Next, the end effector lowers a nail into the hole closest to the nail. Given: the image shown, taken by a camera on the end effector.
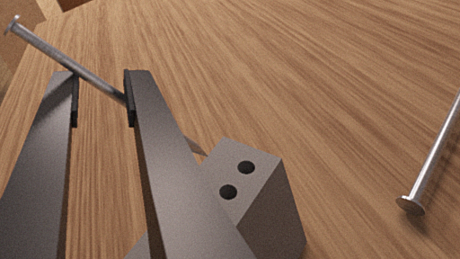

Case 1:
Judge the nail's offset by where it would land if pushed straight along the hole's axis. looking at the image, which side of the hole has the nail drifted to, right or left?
left
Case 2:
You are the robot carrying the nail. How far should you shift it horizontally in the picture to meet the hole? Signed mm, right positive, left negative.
+2 mm
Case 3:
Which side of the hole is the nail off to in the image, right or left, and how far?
Left, 2 mm
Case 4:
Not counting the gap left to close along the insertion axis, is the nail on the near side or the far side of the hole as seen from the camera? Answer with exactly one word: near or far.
far
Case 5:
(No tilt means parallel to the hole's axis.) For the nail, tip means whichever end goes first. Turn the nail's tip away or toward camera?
away
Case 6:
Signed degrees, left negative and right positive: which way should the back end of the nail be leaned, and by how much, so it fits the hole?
+32°
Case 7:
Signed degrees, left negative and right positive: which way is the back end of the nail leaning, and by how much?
-32°
